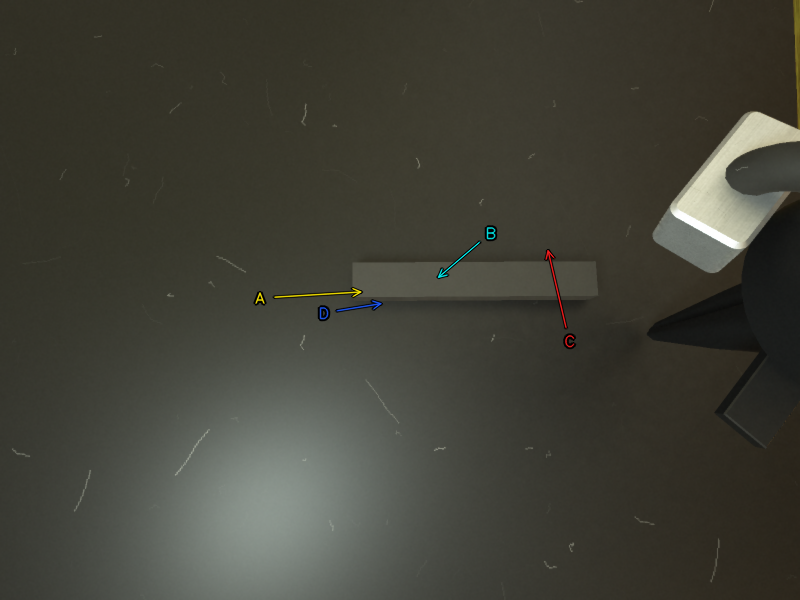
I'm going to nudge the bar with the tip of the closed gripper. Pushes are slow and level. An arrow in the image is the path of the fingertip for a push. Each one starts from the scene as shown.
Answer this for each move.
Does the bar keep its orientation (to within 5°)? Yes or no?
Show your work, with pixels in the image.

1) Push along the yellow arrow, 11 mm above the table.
Center of mass: (472, 281)
Path: (274, 297) to (360, 291)
Looking along the push, its line passes 3 mm right of the center of mass.
That leaves almost no lever to turn it.
Answer: Yes

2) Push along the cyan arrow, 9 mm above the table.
Center of mass: (472, 281)
Path: (479, 242) to (438, 277)
Looking along the push, its line passes 17 mm right of the center of mass.
Pushing on the right turns it counterclockwise.
Answer: No
